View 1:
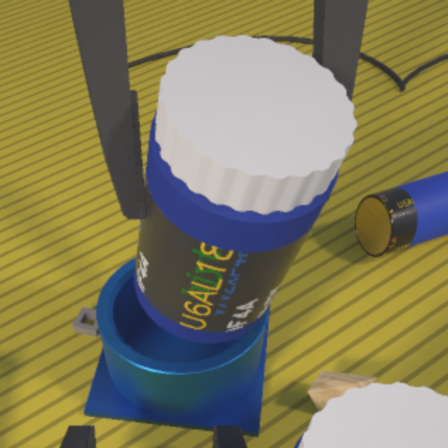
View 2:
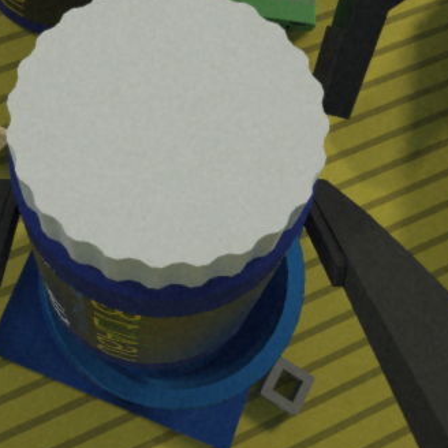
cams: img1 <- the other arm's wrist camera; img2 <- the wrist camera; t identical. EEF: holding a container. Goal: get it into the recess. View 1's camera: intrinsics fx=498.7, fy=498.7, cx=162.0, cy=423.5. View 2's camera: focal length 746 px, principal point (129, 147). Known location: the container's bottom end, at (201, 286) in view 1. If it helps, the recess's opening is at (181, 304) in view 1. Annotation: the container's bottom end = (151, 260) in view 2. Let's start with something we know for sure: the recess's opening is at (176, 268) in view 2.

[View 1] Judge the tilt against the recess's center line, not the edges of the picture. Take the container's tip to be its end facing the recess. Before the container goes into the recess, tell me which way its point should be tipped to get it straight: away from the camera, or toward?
Toward
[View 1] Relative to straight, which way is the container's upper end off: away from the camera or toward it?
Its upper end is off toward the camera.
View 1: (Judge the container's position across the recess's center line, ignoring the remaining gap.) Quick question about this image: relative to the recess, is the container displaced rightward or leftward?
It's displaced rightward.
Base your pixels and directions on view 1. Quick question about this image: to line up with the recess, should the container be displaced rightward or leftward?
It should be displaced leftward.
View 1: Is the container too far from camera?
Yes
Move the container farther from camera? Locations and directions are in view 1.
No
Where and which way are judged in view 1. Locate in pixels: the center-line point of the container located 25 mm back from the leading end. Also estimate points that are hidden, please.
(214, 245)
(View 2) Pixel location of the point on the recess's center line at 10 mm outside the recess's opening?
(184, 264)
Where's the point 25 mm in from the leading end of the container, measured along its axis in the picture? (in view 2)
(154, 228)
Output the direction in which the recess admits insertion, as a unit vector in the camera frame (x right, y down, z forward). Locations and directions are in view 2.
[-0.14, 0.26, 0.96]
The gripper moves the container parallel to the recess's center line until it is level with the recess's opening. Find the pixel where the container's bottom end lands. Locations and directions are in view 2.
(145, 264)
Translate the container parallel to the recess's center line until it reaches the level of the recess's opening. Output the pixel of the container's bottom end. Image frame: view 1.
(201, 301)
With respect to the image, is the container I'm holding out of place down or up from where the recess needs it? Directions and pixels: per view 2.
up
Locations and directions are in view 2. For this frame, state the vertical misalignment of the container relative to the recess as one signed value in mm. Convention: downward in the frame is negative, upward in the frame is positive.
+1 mm
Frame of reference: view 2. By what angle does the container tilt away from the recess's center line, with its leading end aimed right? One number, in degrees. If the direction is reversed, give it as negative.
+8
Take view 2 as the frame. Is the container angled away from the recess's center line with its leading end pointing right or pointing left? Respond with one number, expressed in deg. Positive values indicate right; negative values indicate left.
+8
